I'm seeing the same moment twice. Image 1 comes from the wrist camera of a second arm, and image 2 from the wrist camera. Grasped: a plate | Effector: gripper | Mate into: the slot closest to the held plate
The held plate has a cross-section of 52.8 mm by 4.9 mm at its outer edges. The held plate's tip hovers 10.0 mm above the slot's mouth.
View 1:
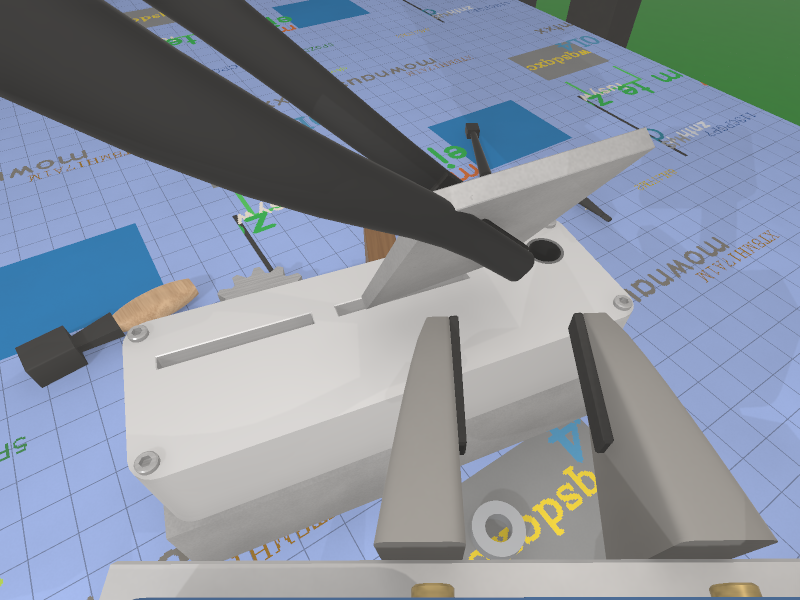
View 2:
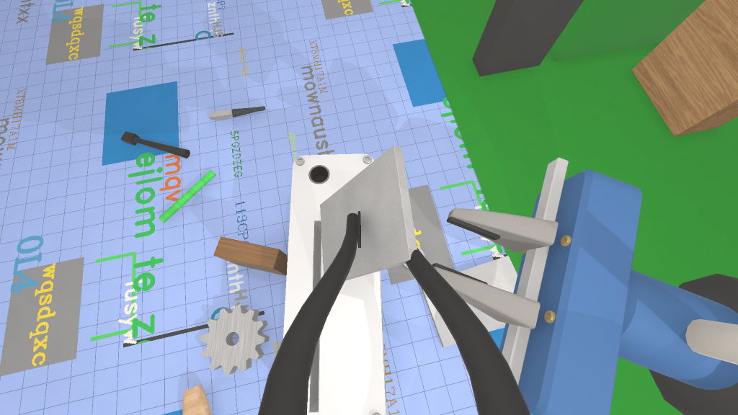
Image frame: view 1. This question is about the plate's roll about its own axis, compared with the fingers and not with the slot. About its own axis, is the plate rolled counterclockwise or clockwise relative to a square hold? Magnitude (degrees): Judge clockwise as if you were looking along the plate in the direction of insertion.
Counterclockwise, 4 degrees
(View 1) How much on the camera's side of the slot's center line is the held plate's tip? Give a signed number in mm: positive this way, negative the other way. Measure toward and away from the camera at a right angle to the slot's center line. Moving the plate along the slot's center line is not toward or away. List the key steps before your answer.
View 1: lower end at [431, 278], slot at [404, 291]
View 2: lower end at [325, 243], slot at [317, 258]
Let g be the gap along the axis, d the offset away from view 1's camera, and s the offset to the right in view 1
s ≈ 9.8 mm
In view 1 it looks 4.6 mm out along the axis: 0.68 g + 0.73 d - 0.03 s = 4.6
In view 2 it looks 4.1 mm out along the axis: 0.24 g + 0.88 d + 0.42 s = 4.1
Solving: g = 10.2 mm, d = -2.8 mm
Answer: 2.8
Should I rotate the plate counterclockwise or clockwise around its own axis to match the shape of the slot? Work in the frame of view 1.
Clockwise
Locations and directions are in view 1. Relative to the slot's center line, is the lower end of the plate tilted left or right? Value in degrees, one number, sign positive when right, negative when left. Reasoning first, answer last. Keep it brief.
Lower end at [431, 278]
50 mm back along its center line: [483, 230]
If it were straight, that would be at [440, 154]
The difference has a component of 43.2 px right
At about 3.67 px/mm, that's 43.2 / 3.67 = 11.8 mm
Its back end leans asin(11.8 / 50) = 14° that way, so its lower end points left
Answer: -14
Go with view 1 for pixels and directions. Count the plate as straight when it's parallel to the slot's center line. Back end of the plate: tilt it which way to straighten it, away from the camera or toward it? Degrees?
Away from the camera, 29°
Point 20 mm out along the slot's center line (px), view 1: [404, 252]
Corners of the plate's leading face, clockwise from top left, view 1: [361, 296], [491, 250], [496, 262], [366, 309]
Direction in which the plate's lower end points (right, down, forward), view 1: [-0.23, 0.19, 0.95]
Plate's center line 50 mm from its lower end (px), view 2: [365, 221]
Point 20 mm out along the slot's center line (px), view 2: [312, 252]
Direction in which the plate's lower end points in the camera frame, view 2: [-0.53, 0.32, 0.79]
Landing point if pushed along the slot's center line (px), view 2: [327, 246]
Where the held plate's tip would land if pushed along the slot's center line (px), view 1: [430, 297]
